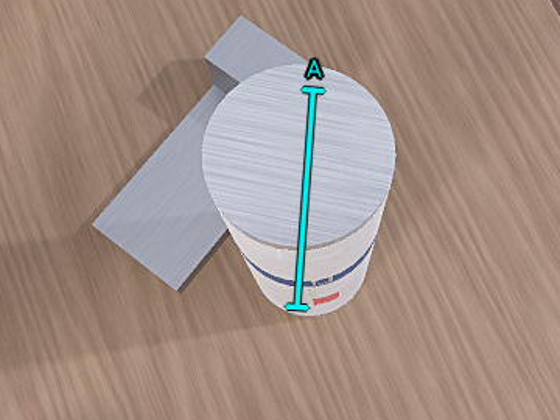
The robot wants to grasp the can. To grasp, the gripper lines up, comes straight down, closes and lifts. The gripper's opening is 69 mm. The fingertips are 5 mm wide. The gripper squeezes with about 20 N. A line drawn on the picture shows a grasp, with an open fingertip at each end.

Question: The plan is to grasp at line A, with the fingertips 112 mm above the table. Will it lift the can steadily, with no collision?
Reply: Yes
